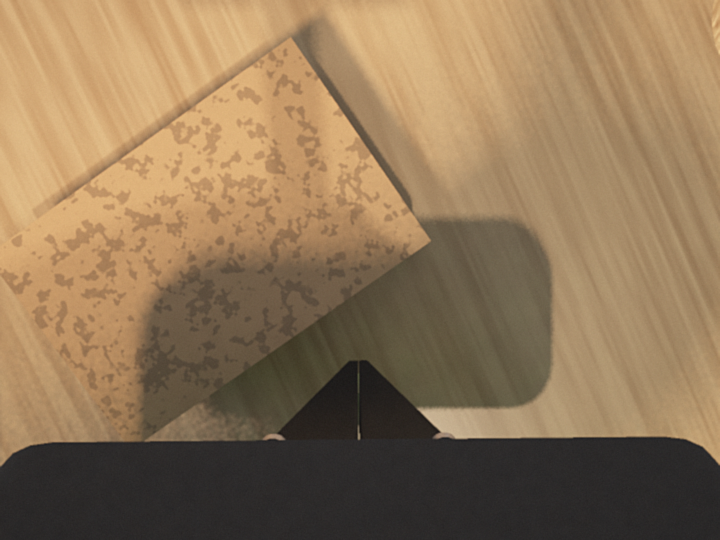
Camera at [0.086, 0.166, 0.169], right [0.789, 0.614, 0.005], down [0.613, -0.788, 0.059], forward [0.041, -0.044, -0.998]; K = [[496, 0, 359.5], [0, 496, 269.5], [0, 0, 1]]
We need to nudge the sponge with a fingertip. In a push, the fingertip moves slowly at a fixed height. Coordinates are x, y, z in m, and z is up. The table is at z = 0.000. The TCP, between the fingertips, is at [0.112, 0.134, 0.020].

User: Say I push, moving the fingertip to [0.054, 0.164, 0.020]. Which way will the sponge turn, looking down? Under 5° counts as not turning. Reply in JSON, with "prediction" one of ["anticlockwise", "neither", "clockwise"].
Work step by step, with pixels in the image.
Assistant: The push goes from [358, 376] to [267, 179].
In the image, it goes mostly up.
The center of mass is at [223, 247]. Projected to the push's height, it's at [217, 248].
The push's line passes right of the center of mass.
Pushing up, right of the center of mass, turns it counterclockwise.
Answer: {"prediction": "anticlockwise"}

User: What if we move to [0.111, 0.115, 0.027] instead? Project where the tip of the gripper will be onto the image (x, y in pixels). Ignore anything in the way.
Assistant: [315, 430]

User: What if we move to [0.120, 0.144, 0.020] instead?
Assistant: [400, 366]

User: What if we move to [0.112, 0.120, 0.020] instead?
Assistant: [331, 410]

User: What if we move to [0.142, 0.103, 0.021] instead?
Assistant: [375, 515]

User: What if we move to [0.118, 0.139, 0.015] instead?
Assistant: [384, 372]
